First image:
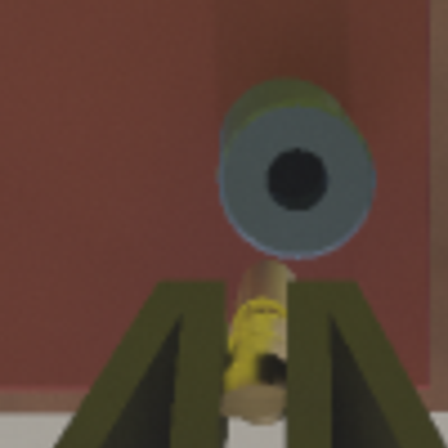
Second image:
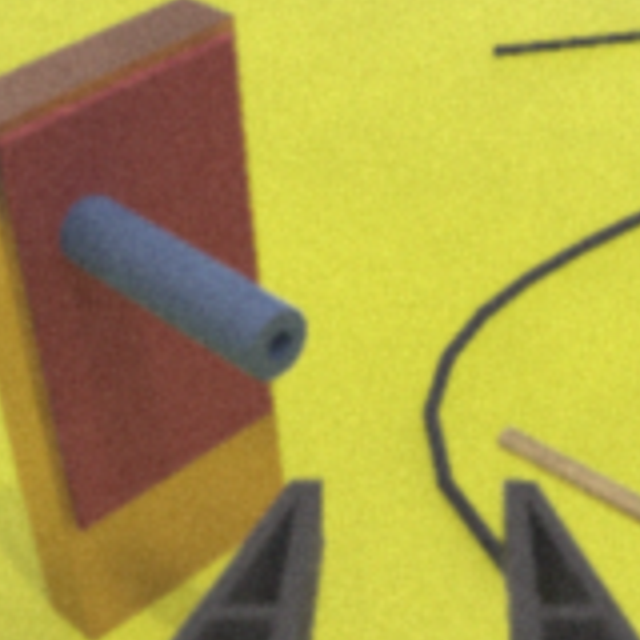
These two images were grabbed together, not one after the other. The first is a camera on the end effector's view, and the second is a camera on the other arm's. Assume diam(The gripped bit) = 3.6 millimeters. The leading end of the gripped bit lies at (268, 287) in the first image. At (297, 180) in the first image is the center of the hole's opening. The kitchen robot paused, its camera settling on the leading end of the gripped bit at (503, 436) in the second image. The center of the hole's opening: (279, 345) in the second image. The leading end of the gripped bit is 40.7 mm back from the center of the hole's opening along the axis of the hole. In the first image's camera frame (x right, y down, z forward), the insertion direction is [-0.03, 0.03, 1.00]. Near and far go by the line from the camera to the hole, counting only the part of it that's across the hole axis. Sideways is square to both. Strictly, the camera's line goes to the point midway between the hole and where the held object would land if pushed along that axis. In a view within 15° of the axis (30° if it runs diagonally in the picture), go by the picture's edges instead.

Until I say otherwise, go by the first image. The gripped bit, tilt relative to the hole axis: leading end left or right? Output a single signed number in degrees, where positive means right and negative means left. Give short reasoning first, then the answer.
Leading end at (268, 287)
50 mm back along its center line: (254, 391)
If it were straight, that would be at (282, 390)
The difference has a component of 27.5 px left
At about 20.61 px/mm, that's 27.5 / 20.61 = 1.3 mm
Its tail end leans asin(1.3 / 50) = 1° that way, so its leading end points right
So: 1

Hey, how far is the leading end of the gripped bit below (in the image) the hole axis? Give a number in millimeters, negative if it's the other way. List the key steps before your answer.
Leading end at (268, 287), hole at (297, 180)
Gap along the axis ≈ 40.7 mm
Pushed straight in, it lands at (261, 234)
Its miss has a component of 53.9 px toward the bottom of the picture
Scale that way ≈ 13.27 px/mm
Offset = 53.9 / 13.27 = 4.1 mm
So: 4.1

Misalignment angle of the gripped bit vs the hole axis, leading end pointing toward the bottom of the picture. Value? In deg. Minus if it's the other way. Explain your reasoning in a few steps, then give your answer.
Leading end at (268, 287)
50 mm back along its center line: (254, 391)
If it were straight, that would be at (282, 390)
The difference has a component of 0.7 px toward the bottom of the picture
At about 20.69 px/mm, that's 0.7 / 20.69 = 0.0 mm
Its tail end leans asin(0.0 / 50) = 0° that way
So: 0
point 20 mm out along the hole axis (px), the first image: (303, 199)
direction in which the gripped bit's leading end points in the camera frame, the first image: [0.00, 0.03, 1.00]
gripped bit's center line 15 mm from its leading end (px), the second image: (595, 486)
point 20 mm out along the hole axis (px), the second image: (377, 404)
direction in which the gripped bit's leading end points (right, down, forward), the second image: [-0.74, -0.37, 0.56]
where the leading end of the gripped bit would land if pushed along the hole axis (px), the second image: (291, 314)

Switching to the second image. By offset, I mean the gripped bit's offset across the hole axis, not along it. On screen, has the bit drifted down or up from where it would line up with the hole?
Up

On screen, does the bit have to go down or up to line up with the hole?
Down
